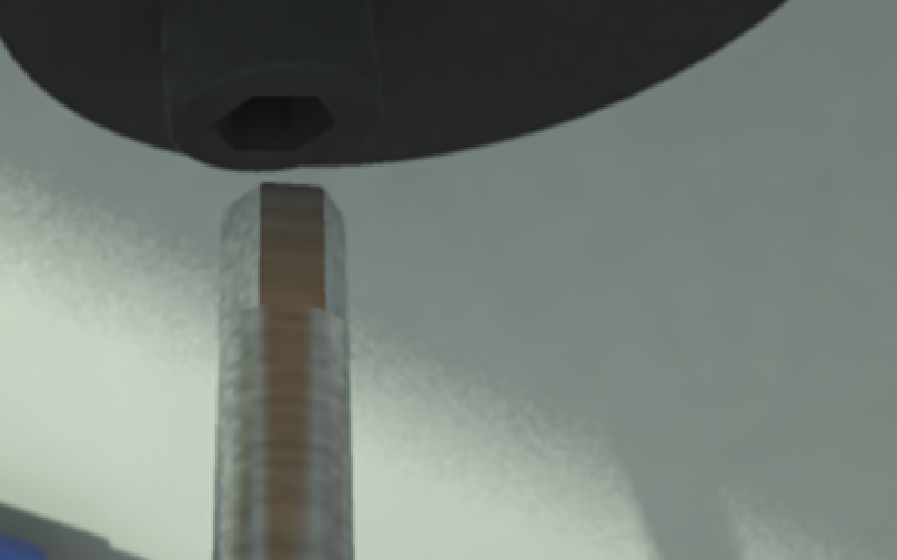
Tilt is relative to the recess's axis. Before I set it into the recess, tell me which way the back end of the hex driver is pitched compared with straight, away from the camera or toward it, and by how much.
Toward the camera by 5°
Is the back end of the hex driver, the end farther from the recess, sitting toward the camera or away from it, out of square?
Toward the camera
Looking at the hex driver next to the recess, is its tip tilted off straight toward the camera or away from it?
Its tip is tilted off away from the camera.
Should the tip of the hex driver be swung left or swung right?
It should be swung left.
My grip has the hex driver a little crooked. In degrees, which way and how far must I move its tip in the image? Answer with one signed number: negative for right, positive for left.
5°
